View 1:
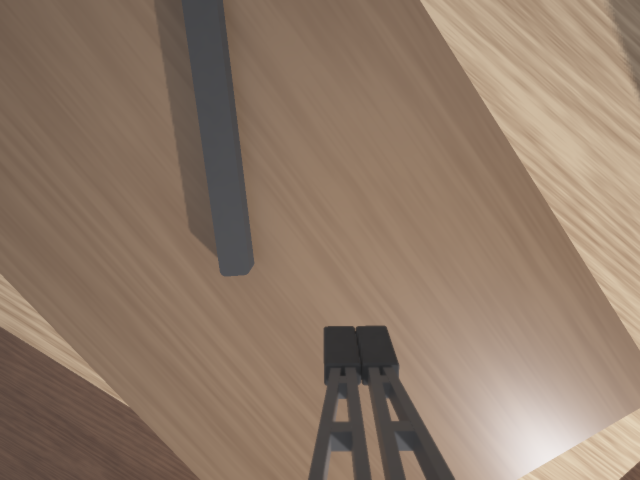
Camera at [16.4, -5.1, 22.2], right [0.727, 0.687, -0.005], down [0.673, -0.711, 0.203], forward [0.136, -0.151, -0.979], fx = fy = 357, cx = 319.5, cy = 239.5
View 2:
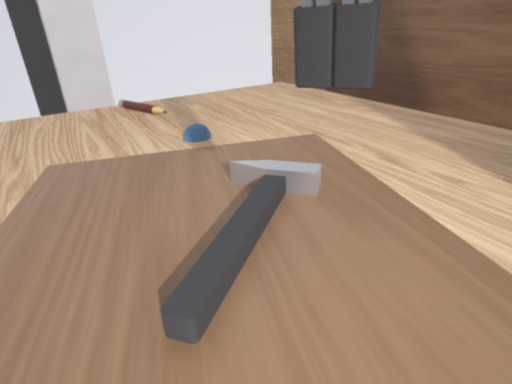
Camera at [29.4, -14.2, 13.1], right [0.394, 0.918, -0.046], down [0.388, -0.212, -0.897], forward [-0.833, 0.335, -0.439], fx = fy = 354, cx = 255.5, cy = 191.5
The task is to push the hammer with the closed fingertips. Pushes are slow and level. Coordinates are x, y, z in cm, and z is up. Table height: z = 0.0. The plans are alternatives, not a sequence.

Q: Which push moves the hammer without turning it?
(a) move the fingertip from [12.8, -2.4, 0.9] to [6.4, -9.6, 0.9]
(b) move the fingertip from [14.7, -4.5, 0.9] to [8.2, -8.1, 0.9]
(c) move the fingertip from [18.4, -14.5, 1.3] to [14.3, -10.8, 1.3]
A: (c)
